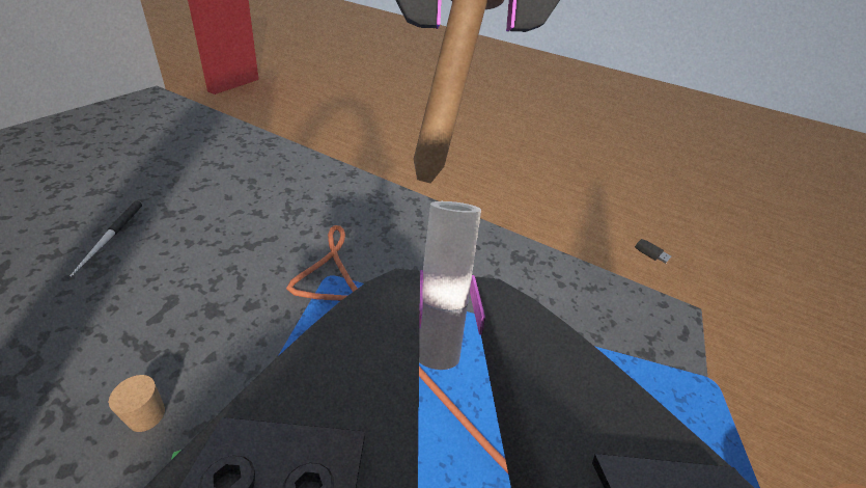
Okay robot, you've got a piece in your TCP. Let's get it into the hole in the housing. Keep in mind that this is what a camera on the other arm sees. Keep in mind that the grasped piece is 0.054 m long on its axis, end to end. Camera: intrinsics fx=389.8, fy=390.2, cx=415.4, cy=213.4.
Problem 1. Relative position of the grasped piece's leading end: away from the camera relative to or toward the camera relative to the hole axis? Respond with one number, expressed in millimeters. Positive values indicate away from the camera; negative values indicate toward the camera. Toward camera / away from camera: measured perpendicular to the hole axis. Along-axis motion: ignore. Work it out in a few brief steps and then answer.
Leading end at x=423, y=181, hole at x=455, y=206
Gap along the axis ≈ 6.0 mm
Pushed straight in, it lands at x=421, y=206
Its miss has a component of 3.8 px toward the camera
Scale that way ≈ 0.76 px/mm
Offset = 3.8 / 0.76 = 5.0 mm
So: -5.0

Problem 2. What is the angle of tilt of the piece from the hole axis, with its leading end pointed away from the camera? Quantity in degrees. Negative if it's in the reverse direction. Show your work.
Leading end at x=423, y=181
30 mm back along its center line: x=456, y=53
If it were straight, that would be at x=438, y=47
The difference has a component of 2.5 px away from the camera
At about 0.91 px/mm, that's 2.5 / 0.91 = 2.7 mm
Its tail end leans asin(2.7 / 30) = 5° that way, so its leading end points toward the camera
So: -5

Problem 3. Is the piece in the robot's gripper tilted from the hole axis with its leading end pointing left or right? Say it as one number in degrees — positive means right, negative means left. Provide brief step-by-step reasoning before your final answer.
Leading end at x=423, y=181
30 mm back along its center line: x=456, y=53
If it were straight, that would be at x=438, y=47
The difference has a component of 18.1 px right
At about 4.46 px/mm, that's 18.1 / 4.46 = 4.1 mm
Its tail end leans asin(4.1 / 30) = 8° that way, so its leading end points left
So: -8
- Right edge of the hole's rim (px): x=472, y=208
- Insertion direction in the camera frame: [-0.11, 0.97, 0.21]
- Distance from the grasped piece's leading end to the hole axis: 9.8 mm
